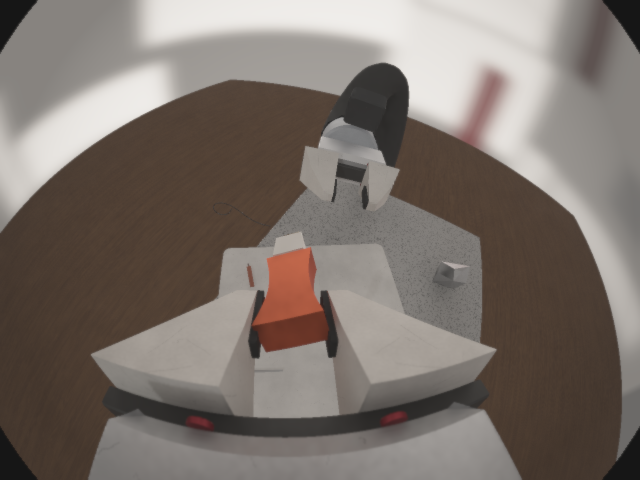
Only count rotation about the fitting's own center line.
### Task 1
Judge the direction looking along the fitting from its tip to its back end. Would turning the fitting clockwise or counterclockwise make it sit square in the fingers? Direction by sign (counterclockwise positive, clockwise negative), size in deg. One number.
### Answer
15.9
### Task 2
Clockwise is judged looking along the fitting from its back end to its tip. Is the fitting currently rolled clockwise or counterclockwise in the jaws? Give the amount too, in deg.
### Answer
counterclockwise, 15.9 degrees
